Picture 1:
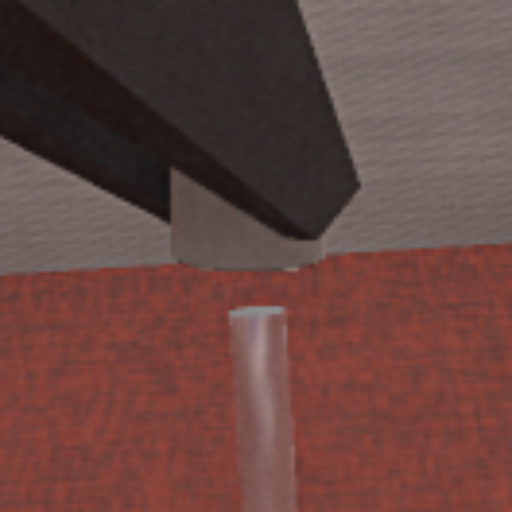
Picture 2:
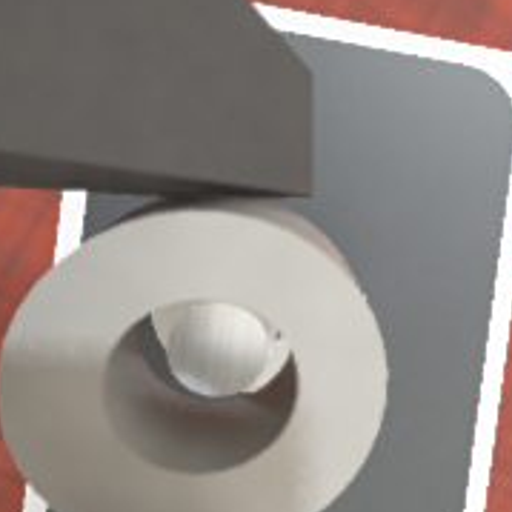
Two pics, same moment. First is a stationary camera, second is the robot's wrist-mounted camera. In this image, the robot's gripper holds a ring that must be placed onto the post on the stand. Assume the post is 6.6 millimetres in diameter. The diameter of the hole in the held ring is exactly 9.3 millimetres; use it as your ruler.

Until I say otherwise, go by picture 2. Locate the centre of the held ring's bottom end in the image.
(217, 331)

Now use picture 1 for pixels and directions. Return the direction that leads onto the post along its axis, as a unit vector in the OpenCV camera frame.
[0.05, 0.99, 0.15]

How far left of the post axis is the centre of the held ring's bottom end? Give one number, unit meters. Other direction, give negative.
0.0006

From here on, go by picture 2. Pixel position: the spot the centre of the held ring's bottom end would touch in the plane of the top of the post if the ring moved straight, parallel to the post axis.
(225, 320)

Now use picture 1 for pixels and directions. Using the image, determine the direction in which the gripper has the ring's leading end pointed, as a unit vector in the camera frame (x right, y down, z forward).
[-0.02, 0.98, 0.18]

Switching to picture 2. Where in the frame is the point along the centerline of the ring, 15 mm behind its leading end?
(204, 382)

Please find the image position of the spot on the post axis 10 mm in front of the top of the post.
(203, 372)

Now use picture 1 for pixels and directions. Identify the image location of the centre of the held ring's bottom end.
(248, 256)

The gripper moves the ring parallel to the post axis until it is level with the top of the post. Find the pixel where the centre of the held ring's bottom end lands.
(251, 308)

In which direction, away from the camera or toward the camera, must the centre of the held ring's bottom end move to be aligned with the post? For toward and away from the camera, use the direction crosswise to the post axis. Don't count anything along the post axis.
toward

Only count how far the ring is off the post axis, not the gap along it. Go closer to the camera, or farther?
Closer.

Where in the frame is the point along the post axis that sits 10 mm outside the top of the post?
(251, 228)

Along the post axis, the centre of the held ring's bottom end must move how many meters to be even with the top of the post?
0.0063 m

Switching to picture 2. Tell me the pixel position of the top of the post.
(218, 350)

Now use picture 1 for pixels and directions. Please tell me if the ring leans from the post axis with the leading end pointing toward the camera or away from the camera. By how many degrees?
away, 2°

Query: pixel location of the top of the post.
(257, 311)

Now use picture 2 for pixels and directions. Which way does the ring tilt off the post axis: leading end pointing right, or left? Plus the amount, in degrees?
left, 2°
